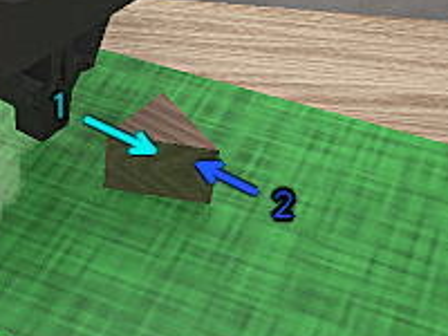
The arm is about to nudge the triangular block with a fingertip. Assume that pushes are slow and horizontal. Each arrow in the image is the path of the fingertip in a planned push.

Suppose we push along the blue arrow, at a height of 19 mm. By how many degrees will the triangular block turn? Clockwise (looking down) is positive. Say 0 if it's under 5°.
0
